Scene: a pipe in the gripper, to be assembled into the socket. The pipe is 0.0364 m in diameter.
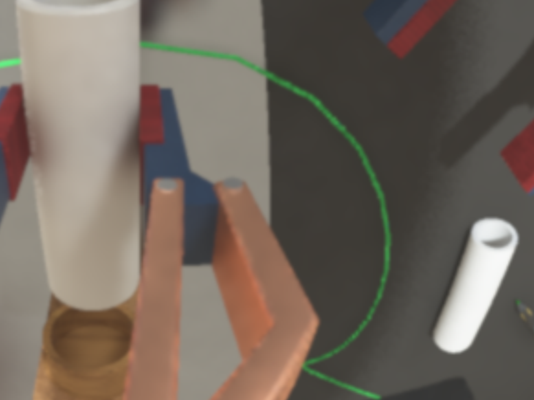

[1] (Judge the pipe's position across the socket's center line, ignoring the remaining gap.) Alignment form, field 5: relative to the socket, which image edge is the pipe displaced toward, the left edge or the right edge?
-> Right edge

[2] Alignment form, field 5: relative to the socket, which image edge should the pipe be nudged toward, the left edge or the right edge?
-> Left edge

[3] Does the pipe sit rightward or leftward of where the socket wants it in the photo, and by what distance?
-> Rightward, 3 mm
